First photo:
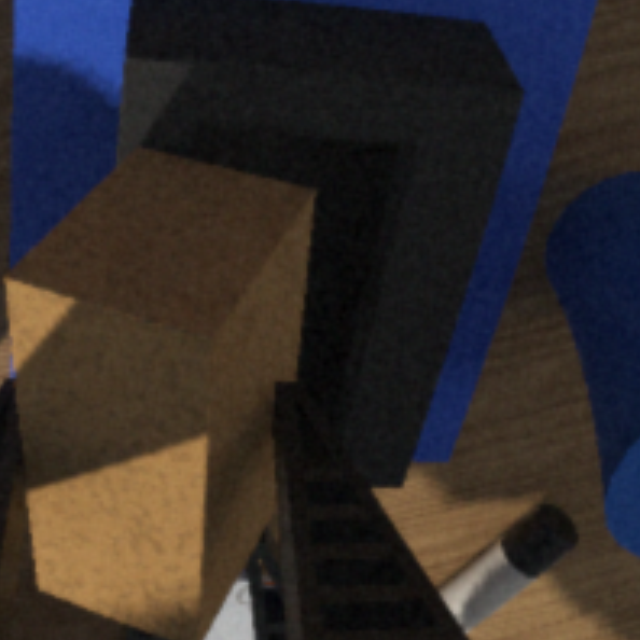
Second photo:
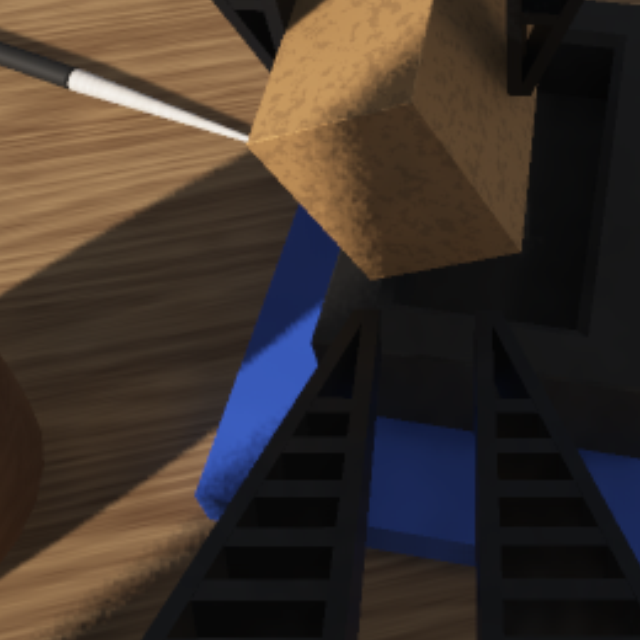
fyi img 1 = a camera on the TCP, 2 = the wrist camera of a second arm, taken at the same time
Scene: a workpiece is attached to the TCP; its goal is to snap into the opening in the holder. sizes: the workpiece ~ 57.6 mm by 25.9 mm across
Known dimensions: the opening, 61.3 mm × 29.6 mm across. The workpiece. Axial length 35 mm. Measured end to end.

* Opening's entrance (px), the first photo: [268, 312]
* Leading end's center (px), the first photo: [216, 334]
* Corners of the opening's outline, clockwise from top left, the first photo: [192, 133], [402, 151], [327, 452], [157, 442]
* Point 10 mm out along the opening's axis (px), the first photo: [272, 355]
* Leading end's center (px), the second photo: [466, 126]
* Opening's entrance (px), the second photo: [513, 156]
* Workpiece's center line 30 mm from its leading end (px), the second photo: [380, 2]
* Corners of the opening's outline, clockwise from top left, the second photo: [463, 24], [615, 41], [576, 324], [389, 296]
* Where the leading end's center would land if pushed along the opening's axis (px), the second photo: [467, 149]
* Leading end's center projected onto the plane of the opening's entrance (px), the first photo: [215, 307]
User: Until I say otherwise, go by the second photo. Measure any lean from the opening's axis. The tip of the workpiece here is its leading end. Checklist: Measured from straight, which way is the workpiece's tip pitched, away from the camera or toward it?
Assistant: The tip is pitched 5° toward the camera.
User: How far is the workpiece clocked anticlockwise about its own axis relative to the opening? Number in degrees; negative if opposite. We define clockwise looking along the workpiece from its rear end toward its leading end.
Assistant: 5
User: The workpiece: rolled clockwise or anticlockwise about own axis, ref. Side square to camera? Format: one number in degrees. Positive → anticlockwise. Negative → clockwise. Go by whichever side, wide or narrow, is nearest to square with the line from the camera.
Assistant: -31
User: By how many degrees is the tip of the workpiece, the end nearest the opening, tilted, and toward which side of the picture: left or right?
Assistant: 24° to the right
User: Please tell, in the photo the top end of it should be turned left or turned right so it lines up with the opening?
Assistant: right
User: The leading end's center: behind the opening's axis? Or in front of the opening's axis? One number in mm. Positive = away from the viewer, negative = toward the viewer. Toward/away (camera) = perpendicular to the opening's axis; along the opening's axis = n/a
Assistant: 1.9
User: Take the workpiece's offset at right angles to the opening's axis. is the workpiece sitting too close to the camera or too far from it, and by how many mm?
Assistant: too far from the camera, 1.9 mm
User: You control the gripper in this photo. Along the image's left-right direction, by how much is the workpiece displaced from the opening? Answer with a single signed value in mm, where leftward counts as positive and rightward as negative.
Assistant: +8.1 mm
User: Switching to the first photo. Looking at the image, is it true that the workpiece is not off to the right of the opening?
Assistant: Yes
